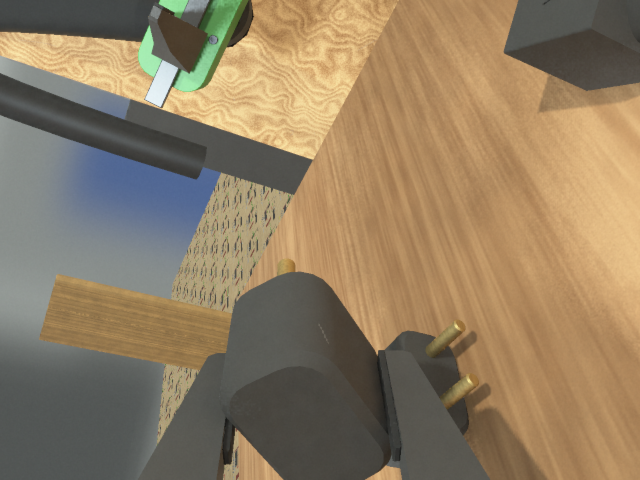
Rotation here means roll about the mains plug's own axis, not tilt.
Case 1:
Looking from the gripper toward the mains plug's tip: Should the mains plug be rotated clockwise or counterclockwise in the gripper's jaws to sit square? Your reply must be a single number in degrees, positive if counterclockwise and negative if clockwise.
-30.3
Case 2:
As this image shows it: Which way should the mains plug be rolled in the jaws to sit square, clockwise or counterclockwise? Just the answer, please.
clockwise
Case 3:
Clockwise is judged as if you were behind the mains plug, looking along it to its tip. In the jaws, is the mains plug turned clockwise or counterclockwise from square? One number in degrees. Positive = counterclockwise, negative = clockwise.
30.3
